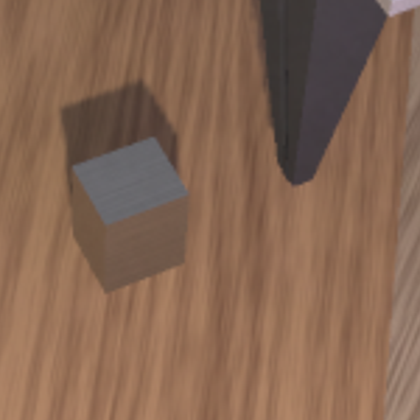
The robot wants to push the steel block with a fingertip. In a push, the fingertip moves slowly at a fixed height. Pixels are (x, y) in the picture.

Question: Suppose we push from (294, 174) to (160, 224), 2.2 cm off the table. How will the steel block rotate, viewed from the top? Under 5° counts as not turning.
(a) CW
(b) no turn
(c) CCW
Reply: a
